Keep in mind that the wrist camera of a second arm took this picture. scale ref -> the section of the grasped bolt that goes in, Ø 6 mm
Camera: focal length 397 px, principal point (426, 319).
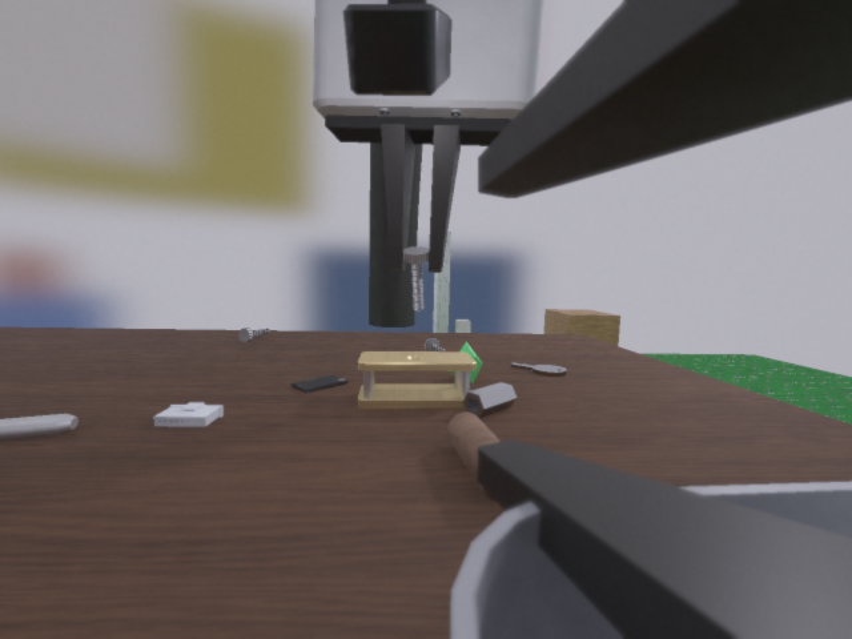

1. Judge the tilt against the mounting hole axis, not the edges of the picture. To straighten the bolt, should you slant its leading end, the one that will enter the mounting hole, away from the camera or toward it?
toward
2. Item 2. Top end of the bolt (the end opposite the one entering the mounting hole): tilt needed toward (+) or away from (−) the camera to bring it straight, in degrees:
-20.8°
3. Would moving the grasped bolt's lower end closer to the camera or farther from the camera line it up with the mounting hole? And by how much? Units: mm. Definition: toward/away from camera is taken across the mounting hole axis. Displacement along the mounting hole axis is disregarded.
Unclear from this view: probably between 7 mm closer and 9 mm farther. A closer look or another angle would help.
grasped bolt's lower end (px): (418, 309)
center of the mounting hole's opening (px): (415, 357)
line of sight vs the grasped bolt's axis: 64.2 degrees
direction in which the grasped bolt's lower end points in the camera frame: [0.03, 0.89, 0.46]
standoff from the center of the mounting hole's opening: 27 mm
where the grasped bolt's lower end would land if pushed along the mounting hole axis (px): (417, 356)
